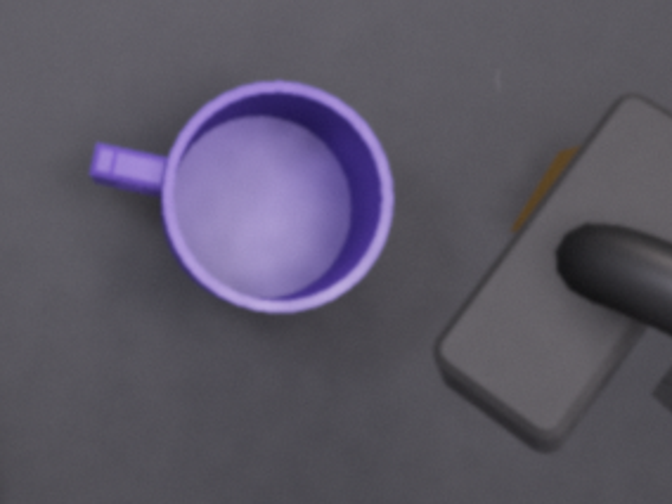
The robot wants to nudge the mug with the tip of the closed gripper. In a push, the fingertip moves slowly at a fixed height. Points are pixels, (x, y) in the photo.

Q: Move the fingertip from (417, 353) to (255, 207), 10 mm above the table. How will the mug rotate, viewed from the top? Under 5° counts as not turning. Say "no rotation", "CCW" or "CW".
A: no rotation
